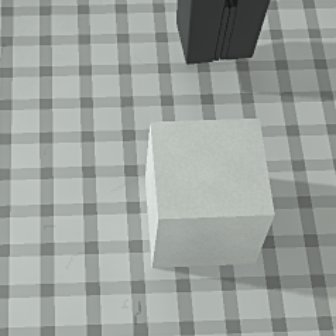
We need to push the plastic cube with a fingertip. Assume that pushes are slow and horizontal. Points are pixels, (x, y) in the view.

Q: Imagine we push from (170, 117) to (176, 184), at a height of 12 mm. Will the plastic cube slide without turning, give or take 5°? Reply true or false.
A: false
